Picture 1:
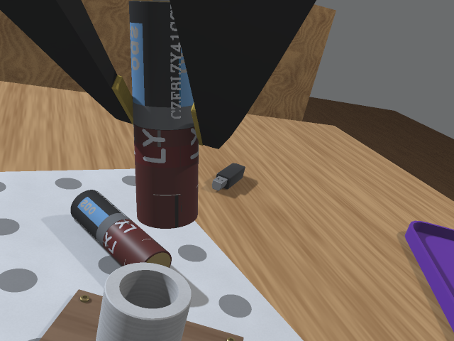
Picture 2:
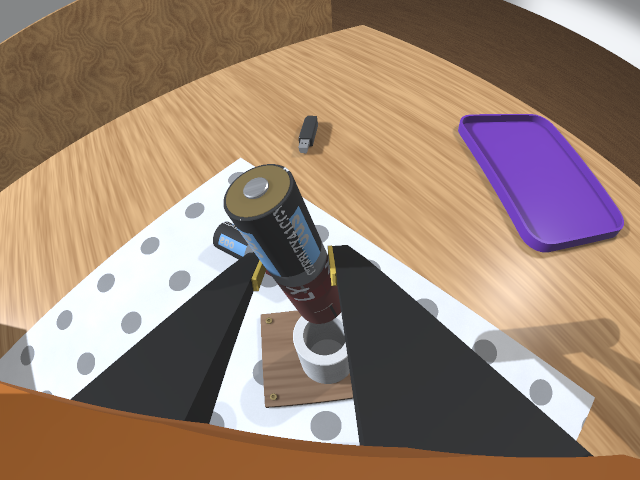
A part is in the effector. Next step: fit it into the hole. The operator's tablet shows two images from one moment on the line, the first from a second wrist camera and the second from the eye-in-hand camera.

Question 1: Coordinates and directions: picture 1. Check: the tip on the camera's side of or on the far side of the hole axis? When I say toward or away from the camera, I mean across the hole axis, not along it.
Far side
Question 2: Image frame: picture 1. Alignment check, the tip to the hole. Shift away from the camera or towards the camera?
Towards
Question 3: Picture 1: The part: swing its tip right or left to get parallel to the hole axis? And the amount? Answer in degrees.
Left, 11 degrees
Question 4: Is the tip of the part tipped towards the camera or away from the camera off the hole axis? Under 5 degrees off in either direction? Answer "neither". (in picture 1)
neither
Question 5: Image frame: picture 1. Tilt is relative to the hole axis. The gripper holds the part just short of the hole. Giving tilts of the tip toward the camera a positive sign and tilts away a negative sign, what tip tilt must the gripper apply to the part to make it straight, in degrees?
-3°
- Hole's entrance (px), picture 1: (149, 288)
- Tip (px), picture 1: (167, 215)
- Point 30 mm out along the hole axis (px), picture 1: (164, 217)
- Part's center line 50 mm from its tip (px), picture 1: (165, 70)
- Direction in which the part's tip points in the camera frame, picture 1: [-0.04, 0.94, 0.33]
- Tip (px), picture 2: (321, 301)
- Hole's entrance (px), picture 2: (324, 334)
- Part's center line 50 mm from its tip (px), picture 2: (281, 232)
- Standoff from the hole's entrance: 28.5 mm
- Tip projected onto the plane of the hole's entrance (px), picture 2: (324, 327)
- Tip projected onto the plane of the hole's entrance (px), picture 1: (153, 281)
